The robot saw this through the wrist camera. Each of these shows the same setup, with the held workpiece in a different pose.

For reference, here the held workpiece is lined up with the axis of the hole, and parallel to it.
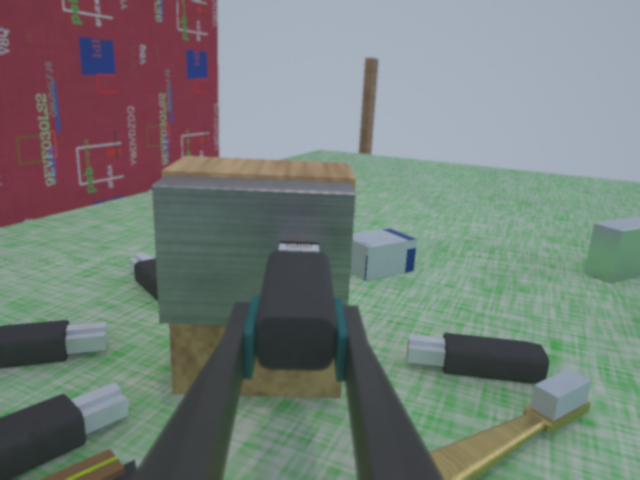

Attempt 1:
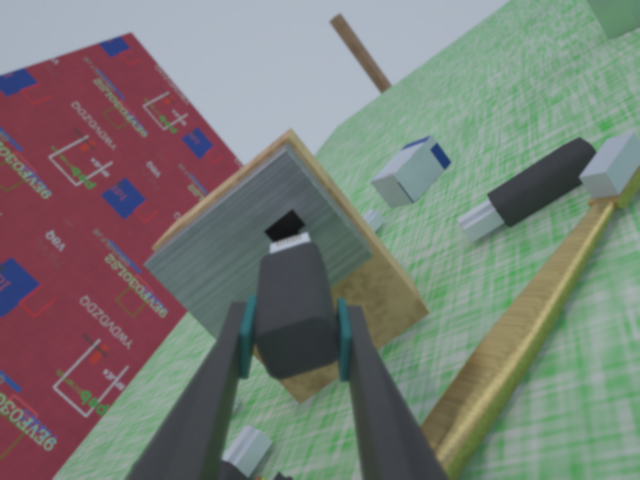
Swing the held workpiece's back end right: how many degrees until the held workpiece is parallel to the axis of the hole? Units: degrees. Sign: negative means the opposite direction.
-3
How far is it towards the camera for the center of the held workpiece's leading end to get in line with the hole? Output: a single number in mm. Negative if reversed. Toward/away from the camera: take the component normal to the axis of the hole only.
2.9

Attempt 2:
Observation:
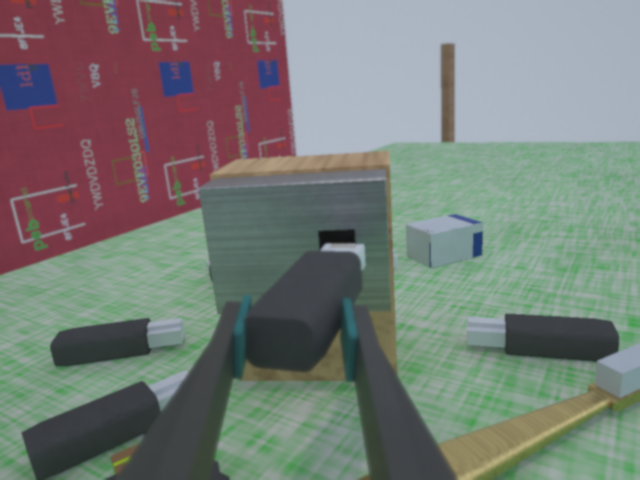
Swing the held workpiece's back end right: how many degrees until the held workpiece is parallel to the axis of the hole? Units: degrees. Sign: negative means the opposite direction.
10

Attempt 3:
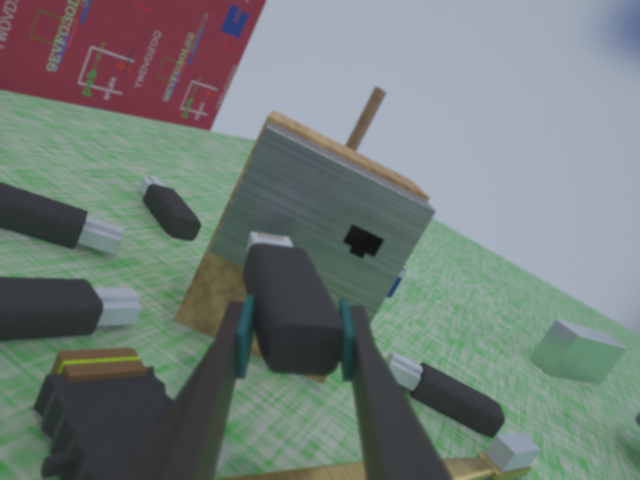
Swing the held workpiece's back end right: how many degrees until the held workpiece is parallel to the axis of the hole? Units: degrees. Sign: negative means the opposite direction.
-12
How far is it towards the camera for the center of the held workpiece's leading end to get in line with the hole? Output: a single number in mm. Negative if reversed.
-5.1

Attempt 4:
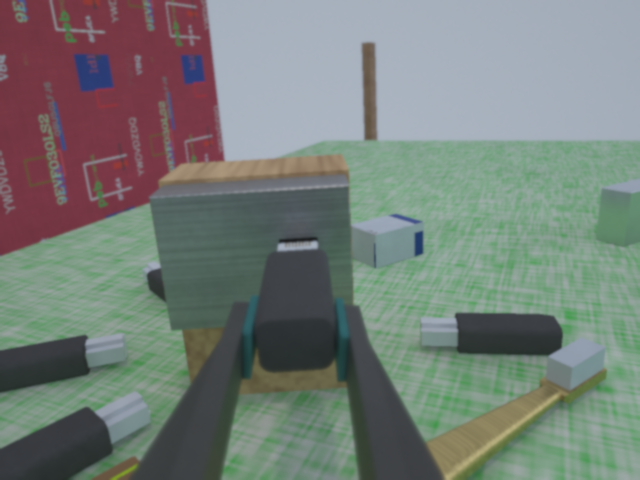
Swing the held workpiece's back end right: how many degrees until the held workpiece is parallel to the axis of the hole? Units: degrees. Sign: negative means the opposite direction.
0
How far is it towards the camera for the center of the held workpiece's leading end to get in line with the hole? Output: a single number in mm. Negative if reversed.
-0.1
